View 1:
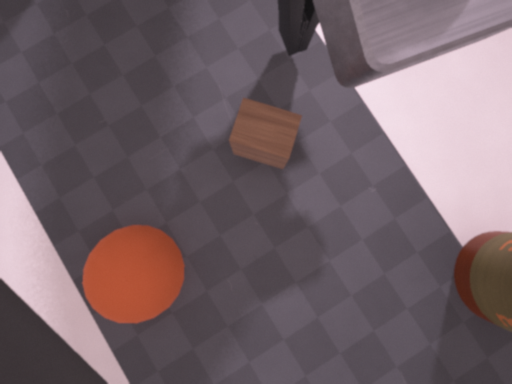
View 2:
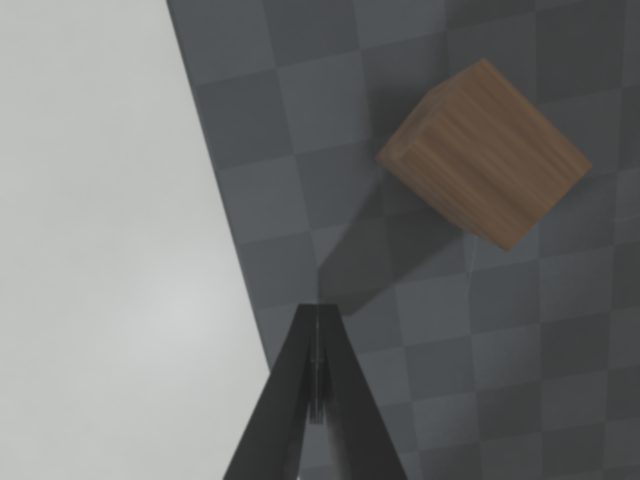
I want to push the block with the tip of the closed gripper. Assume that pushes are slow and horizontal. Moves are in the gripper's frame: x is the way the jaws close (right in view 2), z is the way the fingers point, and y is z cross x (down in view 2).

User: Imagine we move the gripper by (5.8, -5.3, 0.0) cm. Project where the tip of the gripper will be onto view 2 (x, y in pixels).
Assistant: (503, 181)

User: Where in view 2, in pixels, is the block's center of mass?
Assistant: (463, 161)

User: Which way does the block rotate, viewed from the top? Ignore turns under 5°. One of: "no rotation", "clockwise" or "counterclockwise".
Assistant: counterclockwise

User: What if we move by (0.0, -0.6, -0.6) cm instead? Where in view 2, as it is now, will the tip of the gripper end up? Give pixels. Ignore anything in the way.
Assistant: (317, 322)

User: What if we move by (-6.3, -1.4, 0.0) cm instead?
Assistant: (135, 290)
